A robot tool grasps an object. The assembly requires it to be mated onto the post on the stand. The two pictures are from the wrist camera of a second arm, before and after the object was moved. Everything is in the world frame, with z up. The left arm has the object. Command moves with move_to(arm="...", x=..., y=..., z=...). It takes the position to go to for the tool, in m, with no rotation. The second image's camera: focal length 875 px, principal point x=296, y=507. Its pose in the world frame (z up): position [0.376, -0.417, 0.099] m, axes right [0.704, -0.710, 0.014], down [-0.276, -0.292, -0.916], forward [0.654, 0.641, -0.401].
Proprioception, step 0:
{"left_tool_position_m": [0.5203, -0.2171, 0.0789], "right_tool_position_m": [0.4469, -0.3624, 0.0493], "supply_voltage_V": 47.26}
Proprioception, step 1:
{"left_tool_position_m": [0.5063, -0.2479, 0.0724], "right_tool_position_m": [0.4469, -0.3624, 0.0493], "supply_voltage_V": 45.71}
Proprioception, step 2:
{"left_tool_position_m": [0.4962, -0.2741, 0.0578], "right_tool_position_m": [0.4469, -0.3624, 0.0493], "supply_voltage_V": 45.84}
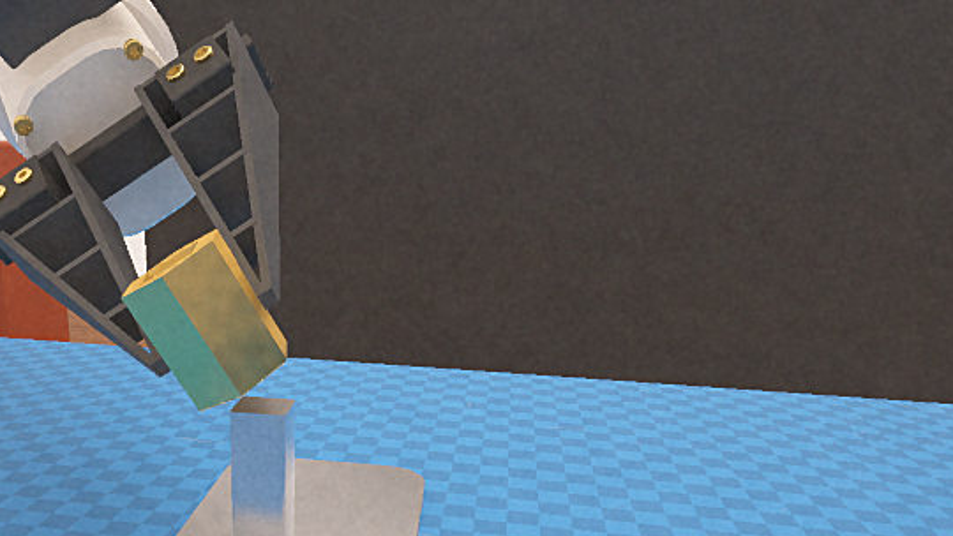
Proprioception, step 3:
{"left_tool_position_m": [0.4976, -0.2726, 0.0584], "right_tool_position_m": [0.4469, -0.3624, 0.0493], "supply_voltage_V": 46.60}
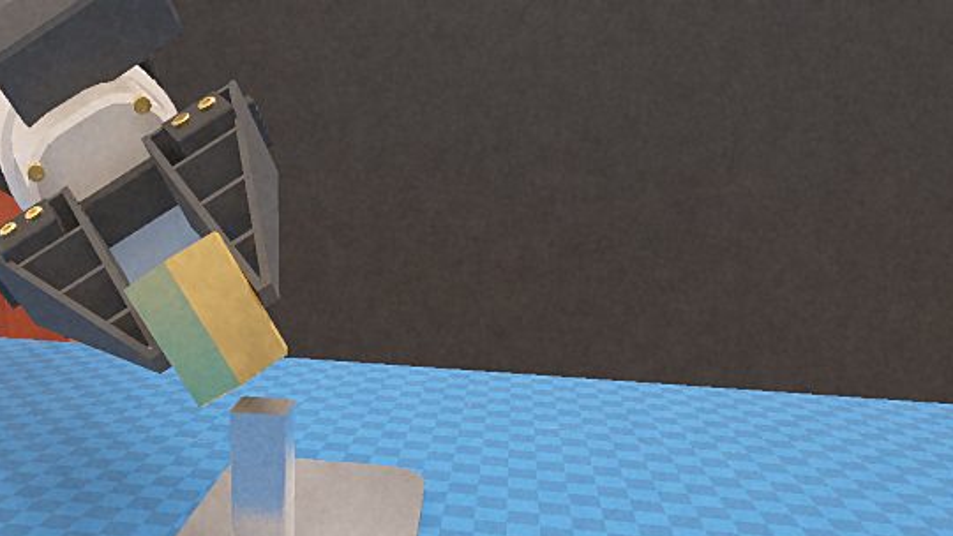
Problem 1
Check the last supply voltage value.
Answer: 46.60 V
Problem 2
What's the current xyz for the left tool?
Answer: [0.4976, -0.2726, 0.0584]
